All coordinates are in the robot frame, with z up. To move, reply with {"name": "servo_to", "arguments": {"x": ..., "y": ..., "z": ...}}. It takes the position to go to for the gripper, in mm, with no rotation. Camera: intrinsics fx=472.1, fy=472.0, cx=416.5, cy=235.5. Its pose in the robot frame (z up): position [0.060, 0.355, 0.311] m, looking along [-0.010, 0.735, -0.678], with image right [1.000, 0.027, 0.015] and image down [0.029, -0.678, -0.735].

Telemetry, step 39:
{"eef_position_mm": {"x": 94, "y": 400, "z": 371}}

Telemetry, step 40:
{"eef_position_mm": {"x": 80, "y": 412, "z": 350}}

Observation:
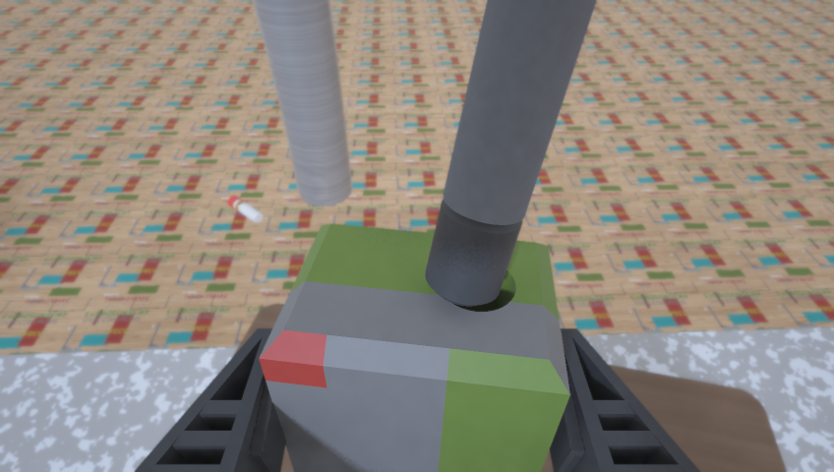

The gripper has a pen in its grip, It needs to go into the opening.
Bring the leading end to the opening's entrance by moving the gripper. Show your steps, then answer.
Now at {"x": 80, "y": 412, "z": 350}
Move by {"x": 2, "y": 2, "z": -1}
x: 80 + 2 = 82
y: 412 + 2 = 414
z: 350 - 1 = 349
Final answer: {"name": "servo_to", "arguments": {"x": 82, "y": 414, "z": 349}}

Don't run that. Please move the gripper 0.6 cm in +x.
{"name": "servo_to", "arguments": {"x": 86, "y": 412, "z": 350}}

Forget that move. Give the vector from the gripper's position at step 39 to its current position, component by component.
{"x": -14, "y": 12, "z": -21}
